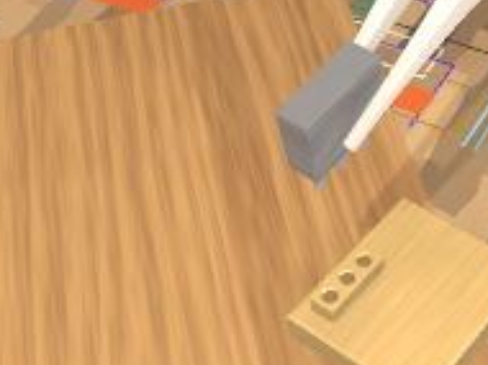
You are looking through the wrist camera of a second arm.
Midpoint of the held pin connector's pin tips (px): [341, 163]
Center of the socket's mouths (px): [347, 277]
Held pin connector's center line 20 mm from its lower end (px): [335, 126]
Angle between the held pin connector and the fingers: 72°
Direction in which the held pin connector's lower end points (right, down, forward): [0.11, 0.43, 0.90]
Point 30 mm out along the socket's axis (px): [344, 233]
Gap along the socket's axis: 69.4 mm
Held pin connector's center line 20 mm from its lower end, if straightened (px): [338, 121]
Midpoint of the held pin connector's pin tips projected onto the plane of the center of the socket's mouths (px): [347, 277]
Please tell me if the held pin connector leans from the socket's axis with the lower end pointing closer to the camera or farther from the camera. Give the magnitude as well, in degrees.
6° farther
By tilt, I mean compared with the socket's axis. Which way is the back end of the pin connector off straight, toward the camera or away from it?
Toward the camera, by 6°.
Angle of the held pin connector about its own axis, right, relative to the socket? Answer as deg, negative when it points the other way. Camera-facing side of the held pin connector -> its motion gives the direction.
-1
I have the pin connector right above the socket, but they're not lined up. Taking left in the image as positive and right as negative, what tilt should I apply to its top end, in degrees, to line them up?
-4°
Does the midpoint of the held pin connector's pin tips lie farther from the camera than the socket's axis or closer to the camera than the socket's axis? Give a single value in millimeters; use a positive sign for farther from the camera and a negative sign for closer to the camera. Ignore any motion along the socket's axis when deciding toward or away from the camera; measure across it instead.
0.1
